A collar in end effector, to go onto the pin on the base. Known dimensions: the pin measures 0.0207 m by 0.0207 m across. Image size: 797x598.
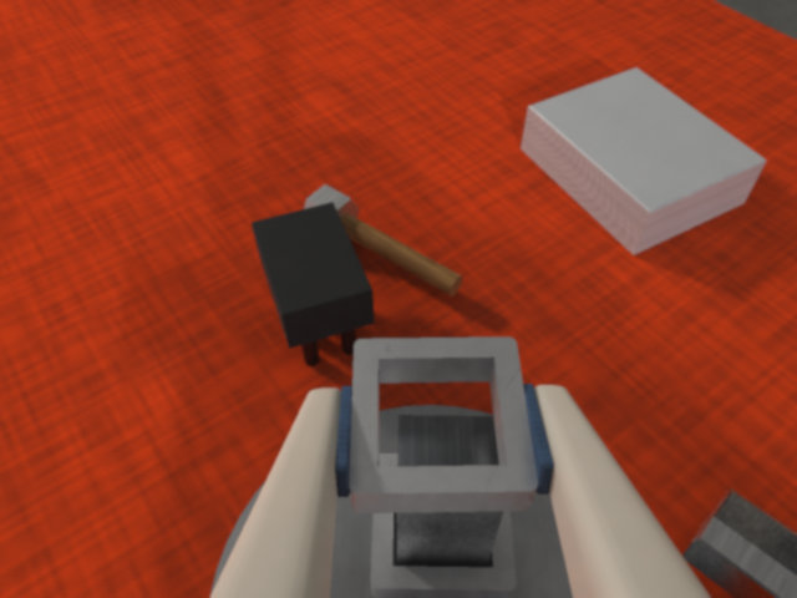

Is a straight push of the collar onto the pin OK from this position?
Not yet. Move the collar 2.8 mm right and 2.2 mm toward the camera. Then push it straight on.

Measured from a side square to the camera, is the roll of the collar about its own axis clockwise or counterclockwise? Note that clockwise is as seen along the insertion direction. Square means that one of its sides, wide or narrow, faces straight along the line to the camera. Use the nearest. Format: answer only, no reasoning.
Counterclockwise
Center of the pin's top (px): (448, 460)
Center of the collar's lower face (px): (437, 431)
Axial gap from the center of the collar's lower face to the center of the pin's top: 7.4 mm
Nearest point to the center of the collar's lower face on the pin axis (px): (450, 443)
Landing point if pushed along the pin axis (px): (435, 449)
